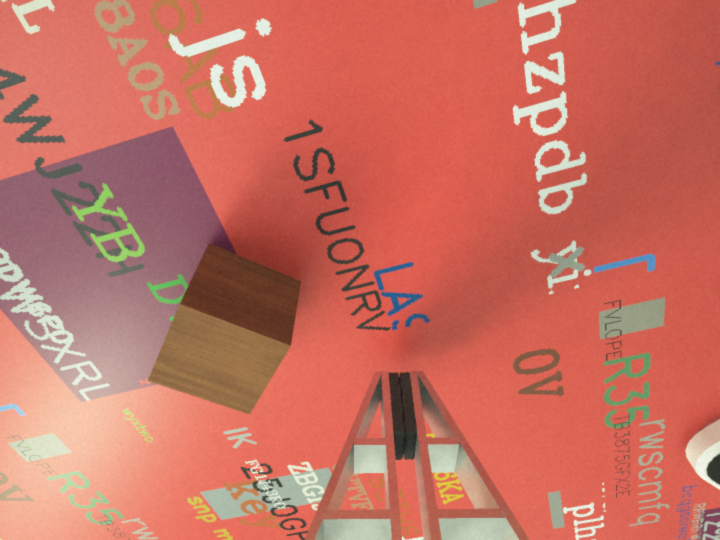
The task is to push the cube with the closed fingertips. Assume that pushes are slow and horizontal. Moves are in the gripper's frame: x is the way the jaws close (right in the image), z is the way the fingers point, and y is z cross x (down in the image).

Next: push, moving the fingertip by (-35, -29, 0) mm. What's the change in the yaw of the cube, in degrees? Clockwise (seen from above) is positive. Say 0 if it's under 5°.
-33

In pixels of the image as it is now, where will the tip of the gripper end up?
(235, 285)

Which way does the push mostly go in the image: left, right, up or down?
left

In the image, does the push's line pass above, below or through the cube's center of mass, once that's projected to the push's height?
Above it
